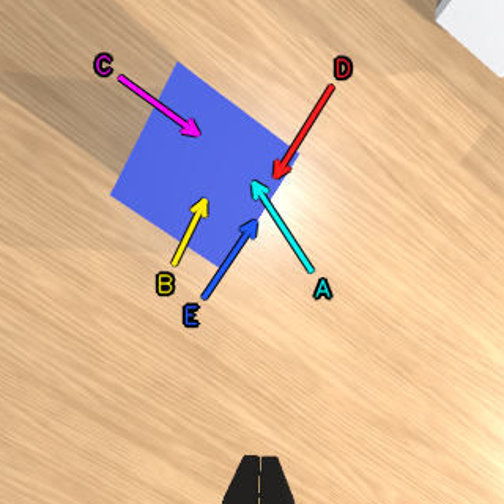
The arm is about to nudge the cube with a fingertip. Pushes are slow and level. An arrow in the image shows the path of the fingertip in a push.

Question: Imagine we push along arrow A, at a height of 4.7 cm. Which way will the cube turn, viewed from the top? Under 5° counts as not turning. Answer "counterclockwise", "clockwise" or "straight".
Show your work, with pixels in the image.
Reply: The push goes from (311, 270) to (254, 183).
In the image, it goes mostly up.
The center of mass is at (211, 177). Projected to the push's height, it's at (207, 176).
The push's line passes right of the center of mass.
Pushing up, right of the center of mass, turns it counterclockwise.
Answer: counterclockwise
